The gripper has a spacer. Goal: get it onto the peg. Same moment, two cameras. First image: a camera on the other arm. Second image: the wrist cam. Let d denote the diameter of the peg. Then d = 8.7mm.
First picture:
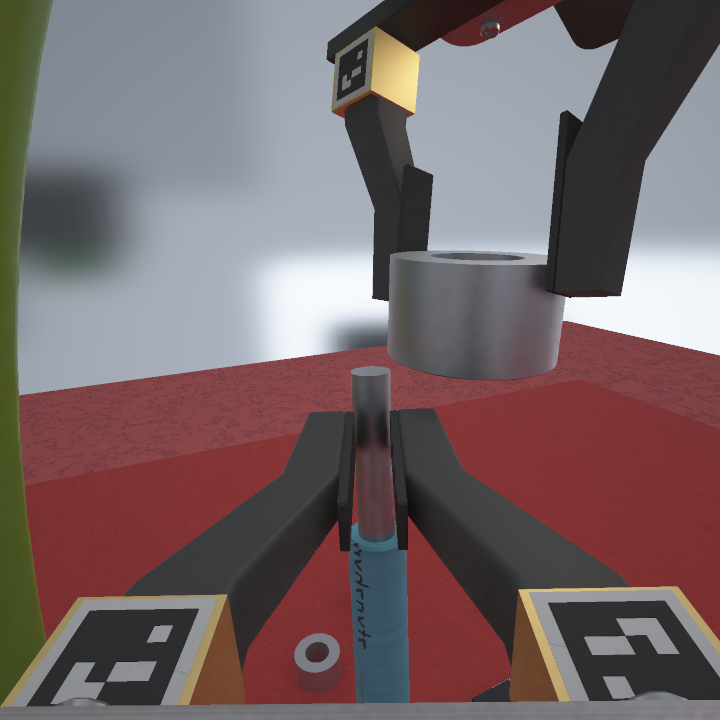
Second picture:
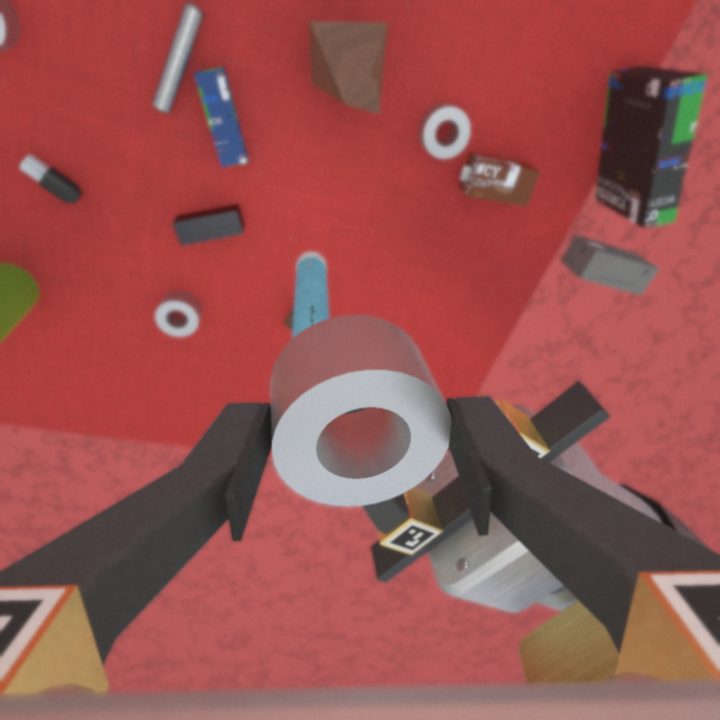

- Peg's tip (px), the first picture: (370, 371)
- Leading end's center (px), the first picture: (469, 354)
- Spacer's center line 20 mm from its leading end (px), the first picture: (476, 265)
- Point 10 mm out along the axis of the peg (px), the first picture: (368, 325)
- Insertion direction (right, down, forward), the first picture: [0.04, 0.97, 0.23]
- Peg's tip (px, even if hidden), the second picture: (311, 443)
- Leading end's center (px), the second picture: (348, 382)
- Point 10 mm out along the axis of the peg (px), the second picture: (311, 471)
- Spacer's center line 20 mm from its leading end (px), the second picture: (362, 438)
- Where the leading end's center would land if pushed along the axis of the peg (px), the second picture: (348, 378)
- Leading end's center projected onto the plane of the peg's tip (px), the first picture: (469, 361)
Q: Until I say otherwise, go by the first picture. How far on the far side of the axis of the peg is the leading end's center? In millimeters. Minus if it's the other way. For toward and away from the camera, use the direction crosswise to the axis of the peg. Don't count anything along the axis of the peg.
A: 7.9
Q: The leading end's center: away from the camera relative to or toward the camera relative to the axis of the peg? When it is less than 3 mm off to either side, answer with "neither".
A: Away
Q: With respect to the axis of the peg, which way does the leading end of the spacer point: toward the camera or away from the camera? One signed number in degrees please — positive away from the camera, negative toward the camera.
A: 3
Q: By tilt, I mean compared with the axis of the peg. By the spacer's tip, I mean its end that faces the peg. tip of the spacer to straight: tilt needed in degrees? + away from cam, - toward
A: -3°
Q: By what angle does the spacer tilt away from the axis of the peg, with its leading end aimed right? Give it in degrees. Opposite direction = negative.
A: -3
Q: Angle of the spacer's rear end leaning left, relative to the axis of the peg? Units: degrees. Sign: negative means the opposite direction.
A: -3
